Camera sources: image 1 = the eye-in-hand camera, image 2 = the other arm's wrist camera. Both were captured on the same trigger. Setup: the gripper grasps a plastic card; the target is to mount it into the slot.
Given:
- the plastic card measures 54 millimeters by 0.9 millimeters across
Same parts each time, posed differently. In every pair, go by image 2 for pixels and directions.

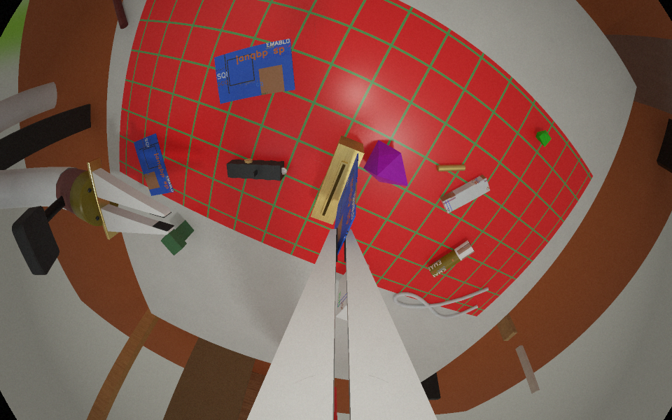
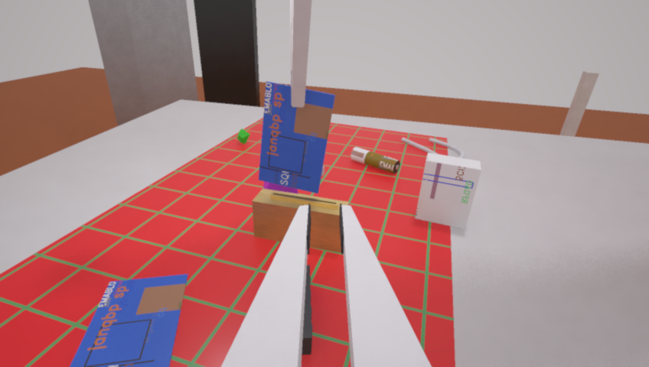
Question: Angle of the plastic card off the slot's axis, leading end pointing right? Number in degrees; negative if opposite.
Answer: -6.5
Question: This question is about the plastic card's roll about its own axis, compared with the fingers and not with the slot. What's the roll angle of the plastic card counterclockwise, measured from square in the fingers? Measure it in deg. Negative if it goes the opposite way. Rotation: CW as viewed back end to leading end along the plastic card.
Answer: -17.8
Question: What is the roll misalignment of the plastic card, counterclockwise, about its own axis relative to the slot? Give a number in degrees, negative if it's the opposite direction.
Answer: +3.1

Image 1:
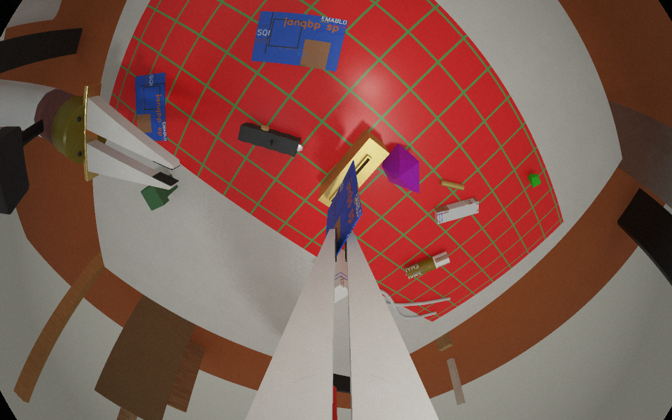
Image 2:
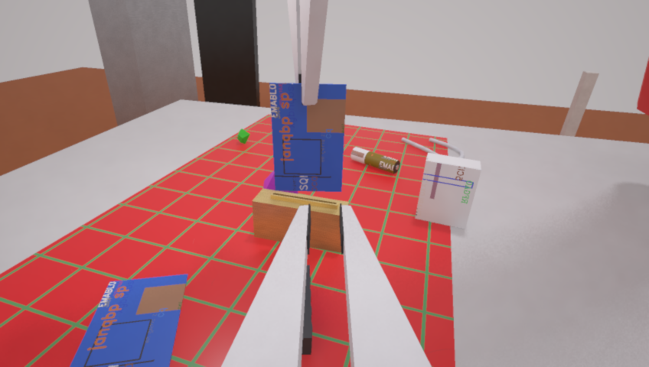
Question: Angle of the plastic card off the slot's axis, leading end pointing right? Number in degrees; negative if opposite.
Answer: +1.5
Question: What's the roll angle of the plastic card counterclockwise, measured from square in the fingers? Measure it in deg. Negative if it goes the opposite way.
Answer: -24.8
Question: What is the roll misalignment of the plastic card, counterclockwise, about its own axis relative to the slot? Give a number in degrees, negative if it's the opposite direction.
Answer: +12.7

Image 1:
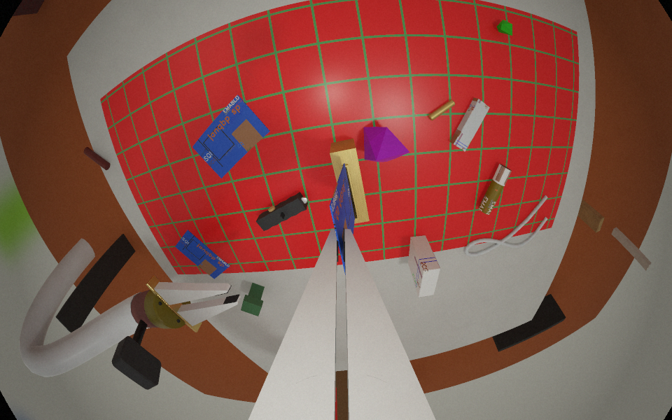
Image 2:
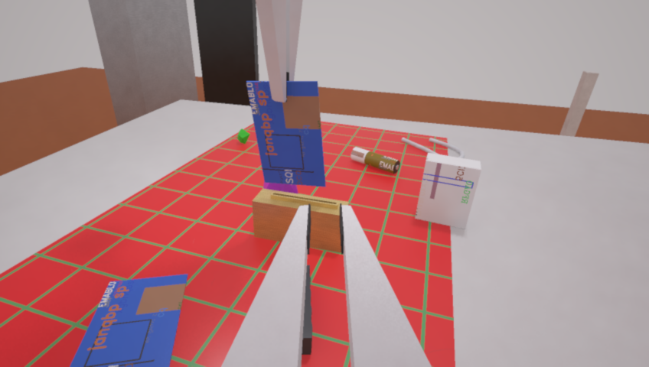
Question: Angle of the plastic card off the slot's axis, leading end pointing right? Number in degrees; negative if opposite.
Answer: +6.7
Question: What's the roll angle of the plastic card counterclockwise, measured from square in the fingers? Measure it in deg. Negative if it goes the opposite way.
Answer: +10.3
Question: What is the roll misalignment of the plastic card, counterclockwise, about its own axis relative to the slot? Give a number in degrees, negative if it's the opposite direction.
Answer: -1.2

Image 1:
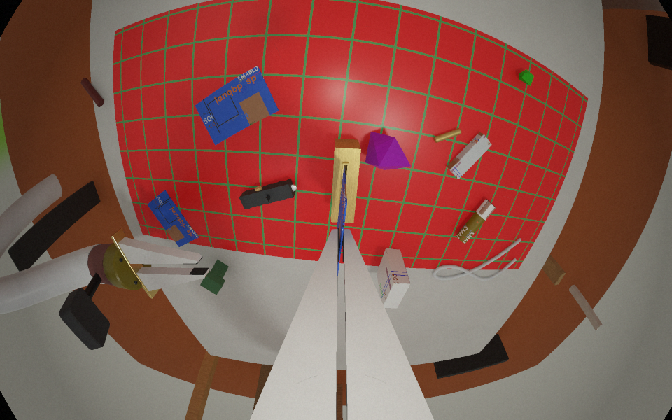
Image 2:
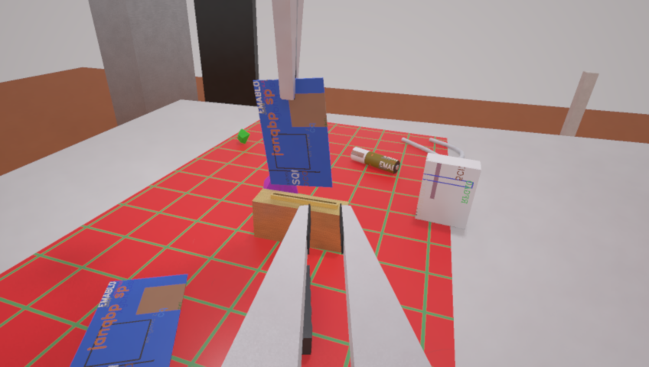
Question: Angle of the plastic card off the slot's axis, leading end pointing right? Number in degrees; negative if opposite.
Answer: +7.4
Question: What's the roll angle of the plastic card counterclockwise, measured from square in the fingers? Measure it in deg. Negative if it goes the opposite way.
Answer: -6.5
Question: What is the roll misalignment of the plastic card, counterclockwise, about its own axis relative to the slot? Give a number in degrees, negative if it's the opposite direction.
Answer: -2.8

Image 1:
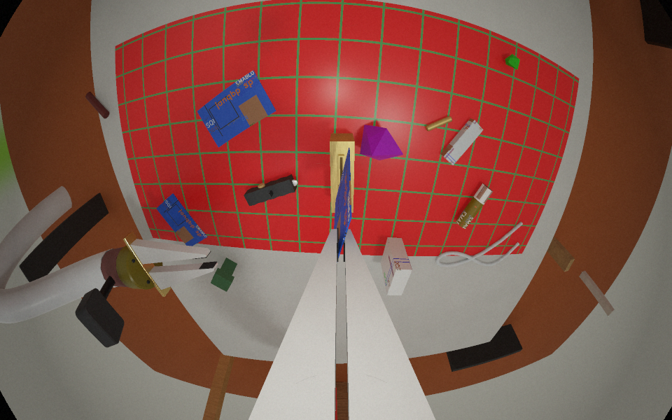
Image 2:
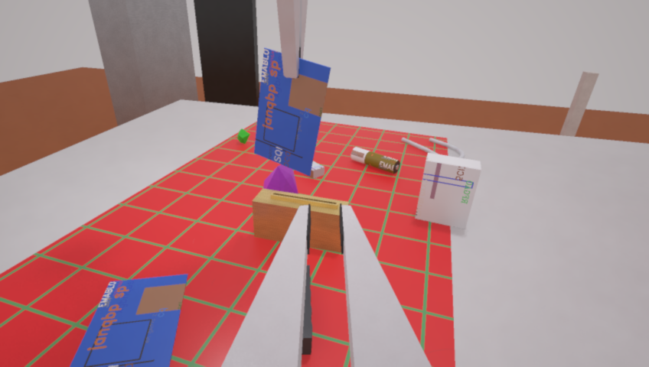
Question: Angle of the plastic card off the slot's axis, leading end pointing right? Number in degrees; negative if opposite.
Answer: -7.9
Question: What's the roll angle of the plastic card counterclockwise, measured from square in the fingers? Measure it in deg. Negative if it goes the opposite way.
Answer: -12.1
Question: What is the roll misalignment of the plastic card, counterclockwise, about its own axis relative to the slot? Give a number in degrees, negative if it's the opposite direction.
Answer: -12.2
